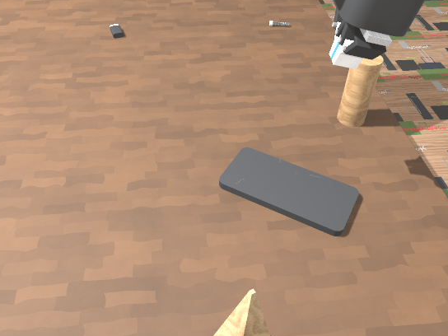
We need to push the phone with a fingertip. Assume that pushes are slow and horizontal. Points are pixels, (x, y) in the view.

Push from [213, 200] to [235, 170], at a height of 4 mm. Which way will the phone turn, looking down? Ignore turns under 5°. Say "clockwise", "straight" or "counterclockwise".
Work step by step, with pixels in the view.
In the view, it goes mostly up.
The center of mass is at [287, 188].
The push's line passes left of the center of mass.
Pushing up, left of the center of mass, turns it clockwise.
Answer: clockwise
